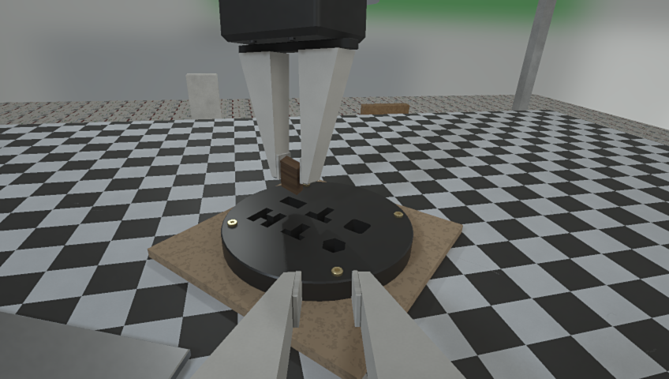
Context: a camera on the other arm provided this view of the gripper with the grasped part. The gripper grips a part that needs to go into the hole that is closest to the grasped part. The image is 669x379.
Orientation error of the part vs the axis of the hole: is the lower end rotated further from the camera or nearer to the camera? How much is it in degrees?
19.9 degrees further
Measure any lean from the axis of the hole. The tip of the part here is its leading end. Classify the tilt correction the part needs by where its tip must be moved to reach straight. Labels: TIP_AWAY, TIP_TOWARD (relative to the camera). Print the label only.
TIP_TOWARD
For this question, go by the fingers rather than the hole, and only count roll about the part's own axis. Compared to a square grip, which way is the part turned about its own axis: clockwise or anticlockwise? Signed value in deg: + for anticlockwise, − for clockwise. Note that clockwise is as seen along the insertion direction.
-2.3
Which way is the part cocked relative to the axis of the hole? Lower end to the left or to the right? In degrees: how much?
0.3 degrees left
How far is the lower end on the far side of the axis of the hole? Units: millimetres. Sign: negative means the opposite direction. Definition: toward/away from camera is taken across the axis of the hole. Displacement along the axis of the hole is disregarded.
-2.5
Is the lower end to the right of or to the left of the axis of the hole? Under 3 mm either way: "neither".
neither
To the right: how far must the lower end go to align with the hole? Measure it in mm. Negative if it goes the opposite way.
+0.8
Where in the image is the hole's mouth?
[293, 202]
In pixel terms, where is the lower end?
[291, 188]
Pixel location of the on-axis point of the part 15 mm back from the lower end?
[291, 174]
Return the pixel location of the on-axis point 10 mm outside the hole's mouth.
[292, 191]
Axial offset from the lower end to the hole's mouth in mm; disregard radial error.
13.4 mm
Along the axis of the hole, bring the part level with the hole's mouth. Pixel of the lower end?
[292, 203]
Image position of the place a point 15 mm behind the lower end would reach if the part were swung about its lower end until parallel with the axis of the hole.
[291, 171]
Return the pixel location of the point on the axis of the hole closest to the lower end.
[292, 187]
